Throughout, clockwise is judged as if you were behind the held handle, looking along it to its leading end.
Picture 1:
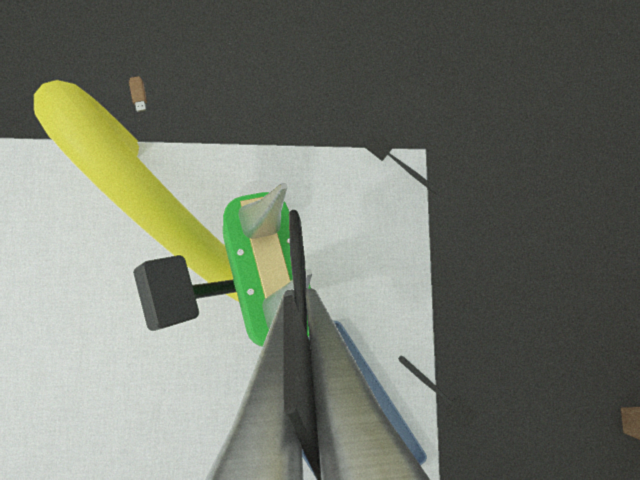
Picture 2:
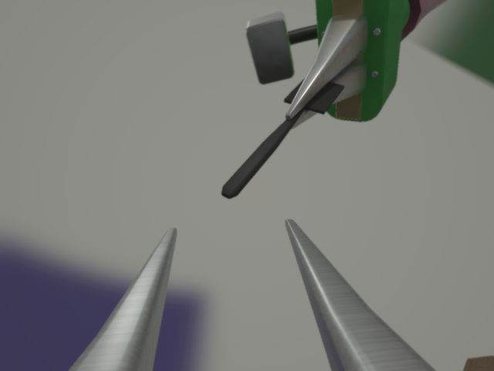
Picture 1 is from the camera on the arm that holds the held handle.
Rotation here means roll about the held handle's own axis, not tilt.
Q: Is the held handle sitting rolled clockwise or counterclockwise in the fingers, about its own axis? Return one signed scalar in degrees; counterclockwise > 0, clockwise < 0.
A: 14

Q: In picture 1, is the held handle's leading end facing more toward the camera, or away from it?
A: Away

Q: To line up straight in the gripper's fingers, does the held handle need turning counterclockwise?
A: No
